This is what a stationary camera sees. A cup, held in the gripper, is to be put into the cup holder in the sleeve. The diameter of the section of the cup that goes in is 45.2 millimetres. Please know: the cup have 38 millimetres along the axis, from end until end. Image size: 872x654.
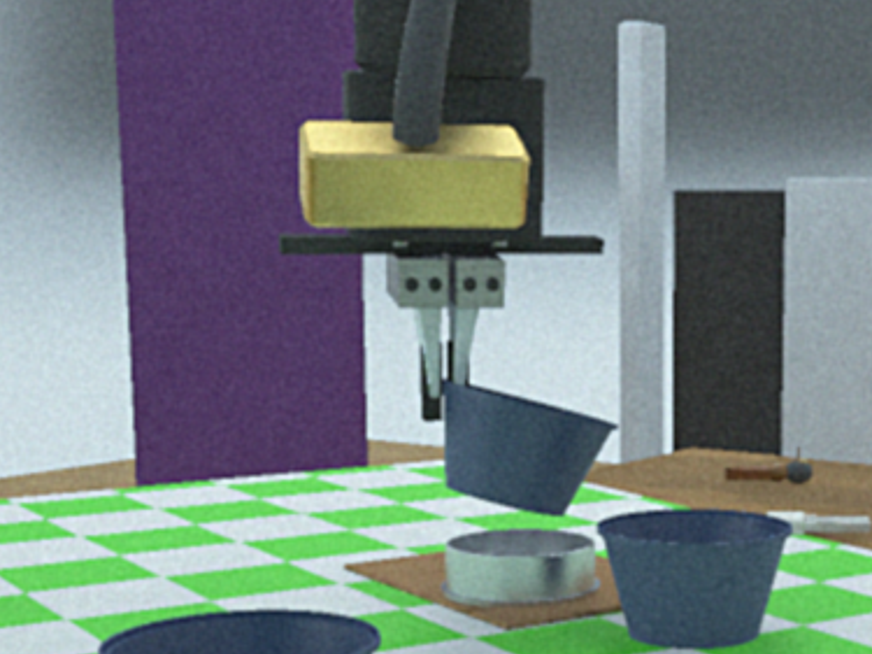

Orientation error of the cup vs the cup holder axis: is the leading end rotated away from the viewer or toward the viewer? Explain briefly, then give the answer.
If it were straight, the cup would be seen about 80° from end-on
It's seen about 85° from end-on
Its top leans 85 - 80 = 5° away from the viewer, so its leading end points toward the viewer
Final answer: toward
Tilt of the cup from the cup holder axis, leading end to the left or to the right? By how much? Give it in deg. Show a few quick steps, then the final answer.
Leading end at (504, 500)
30 mm back along its center line: (525, 422)
If it were straight, that would be at (503, 420)
The difference has a component of 21.2 px to the right
At about 2.73 px/mm, that's 21.2 / 2.73 = 7.8 mm
Its top leans asin(7.8 / 30) = 15° that way, so its leading end points to the left
Final answer: left, 15°
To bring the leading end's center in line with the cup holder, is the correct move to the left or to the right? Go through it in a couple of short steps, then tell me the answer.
Leading end at (504, 500), cup holder at (520, 541)
Gap along the axis ≈ 16.5 mm
Pushed straight in, it lands at (505, 544)
Its miss has a component of 15.2 px to the left
Scale that way ≈ 2.69 px/mm
Offset = 15.2 / 2.69 = 5.7 mm
Final answer: right
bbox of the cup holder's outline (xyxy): [449, 528, 591, 555]
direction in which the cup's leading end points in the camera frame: [-0.26, 0.96, 0.05]
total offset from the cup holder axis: 7.5 mm
